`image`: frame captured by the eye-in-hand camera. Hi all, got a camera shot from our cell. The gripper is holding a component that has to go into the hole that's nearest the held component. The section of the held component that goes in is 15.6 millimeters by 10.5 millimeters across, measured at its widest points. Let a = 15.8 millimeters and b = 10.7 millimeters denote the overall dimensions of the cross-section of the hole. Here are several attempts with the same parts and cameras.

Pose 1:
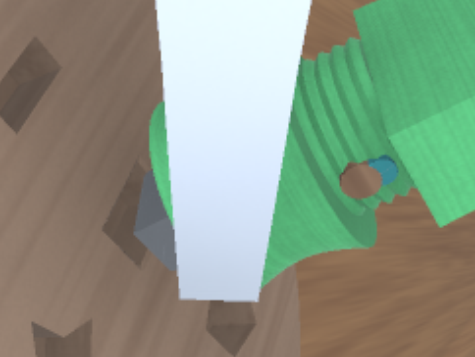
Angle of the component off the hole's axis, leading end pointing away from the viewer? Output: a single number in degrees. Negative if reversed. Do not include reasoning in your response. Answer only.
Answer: -12
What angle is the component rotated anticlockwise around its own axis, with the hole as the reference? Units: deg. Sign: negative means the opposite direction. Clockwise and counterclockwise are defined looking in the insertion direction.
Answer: -1
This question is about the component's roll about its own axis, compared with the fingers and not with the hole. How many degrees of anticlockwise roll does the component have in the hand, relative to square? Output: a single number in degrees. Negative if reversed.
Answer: -1
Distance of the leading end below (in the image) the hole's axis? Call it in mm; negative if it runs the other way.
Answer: +2
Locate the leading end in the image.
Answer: [156, 222]

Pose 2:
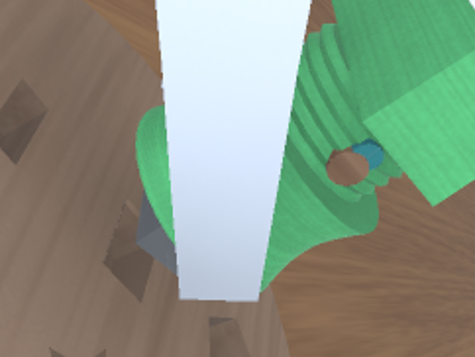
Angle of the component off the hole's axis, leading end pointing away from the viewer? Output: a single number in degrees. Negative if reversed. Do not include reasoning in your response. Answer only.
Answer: +1
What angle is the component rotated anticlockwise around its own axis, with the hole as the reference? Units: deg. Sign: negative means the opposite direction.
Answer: +5
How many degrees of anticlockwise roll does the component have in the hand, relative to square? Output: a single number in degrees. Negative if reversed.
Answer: 0
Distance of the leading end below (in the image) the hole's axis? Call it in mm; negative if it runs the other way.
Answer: -2
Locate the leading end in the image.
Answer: [160, 229]

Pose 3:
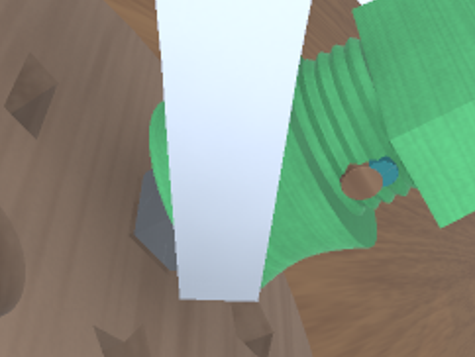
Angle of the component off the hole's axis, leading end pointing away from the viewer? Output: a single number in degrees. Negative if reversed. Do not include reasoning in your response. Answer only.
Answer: 0
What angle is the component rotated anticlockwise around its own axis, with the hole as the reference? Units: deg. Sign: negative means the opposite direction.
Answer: 0
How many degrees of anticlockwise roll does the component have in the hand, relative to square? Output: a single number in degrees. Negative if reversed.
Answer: 0
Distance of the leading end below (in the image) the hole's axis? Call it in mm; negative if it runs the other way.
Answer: 0
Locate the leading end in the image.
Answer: [156, 222]

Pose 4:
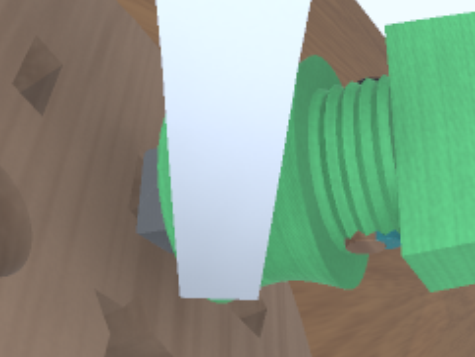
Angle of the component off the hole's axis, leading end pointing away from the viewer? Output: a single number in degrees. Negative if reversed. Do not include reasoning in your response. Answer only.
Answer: +6
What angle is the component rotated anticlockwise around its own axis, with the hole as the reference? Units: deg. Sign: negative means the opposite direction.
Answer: +21
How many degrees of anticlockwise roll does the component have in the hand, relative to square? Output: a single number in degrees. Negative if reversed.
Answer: +22
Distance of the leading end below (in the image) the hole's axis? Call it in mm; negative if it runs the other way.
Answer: +1
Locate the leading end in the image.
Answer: [155, 203]

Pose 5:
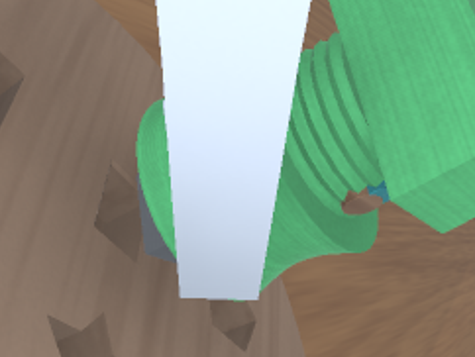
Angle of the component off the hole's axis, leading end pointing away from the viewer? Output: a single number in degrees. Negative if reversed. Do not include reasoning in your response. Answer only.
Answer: +4
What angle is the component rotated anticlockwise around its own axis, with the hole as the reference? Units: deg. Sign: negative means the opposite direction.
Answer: +23
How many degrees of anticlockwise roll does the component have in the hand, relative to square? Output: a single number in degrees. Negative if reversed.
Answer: +23
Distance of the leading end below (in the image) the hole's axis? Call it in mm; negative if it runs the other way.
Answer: +4
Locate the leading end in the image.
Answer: [160, 221]

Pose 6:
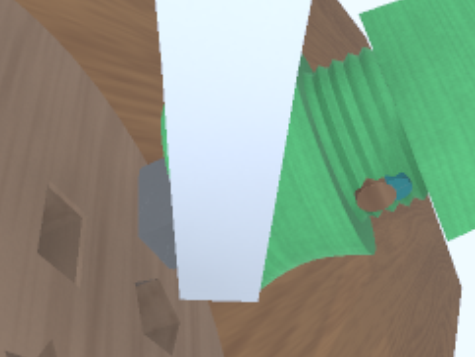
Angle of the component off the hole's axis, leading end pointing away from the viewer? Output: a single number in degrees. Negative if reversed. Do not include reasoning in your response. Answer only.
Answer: -3
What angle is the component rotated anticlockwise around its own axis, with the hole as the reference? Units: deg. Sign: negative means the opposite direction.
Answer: 0
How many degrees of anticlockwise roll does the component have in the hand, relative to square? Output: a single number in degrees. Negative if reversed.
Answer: +7
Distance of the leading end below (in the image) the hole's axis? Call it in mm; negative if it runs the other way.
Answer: +4
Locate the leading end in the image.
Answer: [153, 219]

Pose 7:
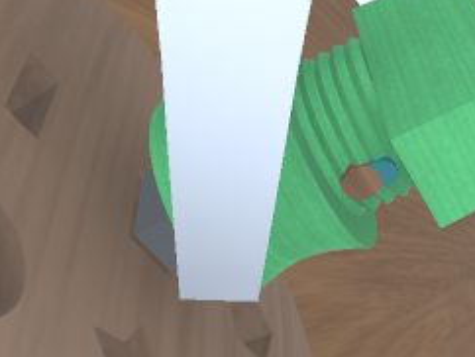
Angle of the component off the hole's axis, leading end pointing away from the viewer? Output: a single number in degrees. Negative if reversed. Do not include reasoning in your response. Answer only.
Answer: 0
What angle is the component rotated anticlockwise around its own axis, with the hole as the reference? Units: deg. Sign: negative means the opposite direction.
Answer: 0
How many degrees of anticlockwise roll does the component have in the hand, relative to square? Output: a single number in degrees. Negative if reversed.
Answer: 0
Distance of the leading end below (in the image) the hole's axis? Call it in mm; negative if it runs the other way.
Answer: 0
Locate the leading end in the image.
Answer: [156, 222]

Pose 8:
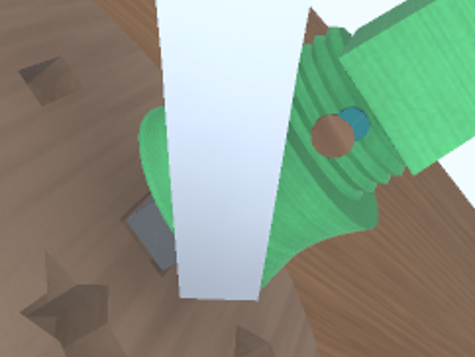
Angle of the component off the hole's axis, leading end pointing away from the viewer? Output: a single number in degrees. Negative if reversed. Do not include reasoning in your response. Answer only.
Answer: 0
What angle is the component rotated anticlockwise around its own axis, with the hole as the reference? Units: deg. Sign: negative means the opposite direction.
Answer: 0
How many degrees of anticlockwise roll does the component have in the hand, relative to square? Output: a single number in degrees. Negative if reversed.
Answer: -25
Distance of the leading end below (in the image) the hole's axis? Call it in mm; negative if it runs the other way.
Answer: 0
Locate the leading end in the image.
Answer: [158, 228]
